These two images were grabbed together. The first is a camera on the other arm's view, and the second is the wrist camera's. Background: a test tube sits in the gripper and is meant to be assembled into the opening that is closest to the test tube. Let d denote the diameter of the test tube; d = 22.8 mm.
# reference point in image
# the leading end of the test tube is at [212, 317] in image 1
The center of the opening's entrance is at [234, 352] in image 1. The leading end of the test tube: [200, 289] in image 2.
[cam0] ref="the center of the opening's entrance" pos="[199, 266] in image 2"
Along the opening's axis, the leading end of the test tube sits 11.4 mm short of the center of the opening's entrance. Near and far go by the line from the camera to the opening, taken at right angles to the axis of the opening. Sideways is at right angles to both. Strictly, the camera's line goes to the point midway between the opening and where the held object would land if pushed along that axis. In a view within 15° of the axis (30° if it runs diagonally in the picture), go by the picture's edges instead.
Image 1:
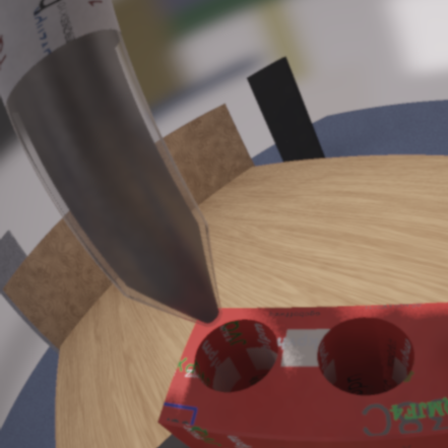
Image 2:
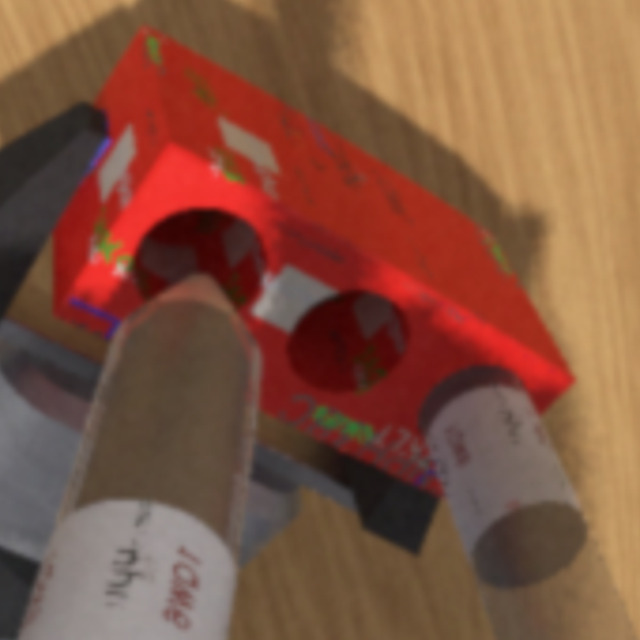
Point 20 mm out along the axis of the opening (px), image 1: [206, 295]
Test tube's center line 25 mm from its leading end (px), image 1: [150, 237]
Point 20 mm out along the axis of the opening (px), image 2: [213, 333]
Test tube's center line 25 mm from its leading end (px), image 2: [181, 381]
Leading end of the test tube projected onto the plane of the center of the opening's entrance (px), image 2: [193, 252]
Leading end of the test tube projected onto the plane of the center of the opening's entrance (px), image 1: [227, 347]
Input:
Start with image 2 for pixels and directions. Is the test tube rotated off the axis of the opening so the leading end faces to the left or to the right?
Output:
Right
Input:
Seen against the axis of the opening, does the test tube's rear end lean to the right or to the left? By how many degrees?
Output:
12° left
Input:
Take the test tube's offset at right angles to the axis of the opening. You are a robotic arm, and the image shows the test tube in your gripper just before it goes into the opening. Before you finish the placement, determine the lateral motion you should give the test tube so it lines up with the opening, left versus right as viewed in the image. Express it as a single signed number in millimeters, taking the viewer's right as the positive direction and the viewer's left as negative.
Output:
+1 mm
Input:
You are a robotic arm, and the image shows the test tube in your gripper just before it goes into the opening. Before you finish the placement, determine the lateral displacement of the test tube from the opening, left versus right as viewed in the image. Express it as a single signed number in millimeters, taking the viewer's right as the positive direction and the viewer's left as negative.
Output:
-1 mm
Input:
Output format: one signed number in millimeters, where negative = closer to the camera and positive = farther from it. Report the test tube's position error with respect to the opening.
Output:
-3
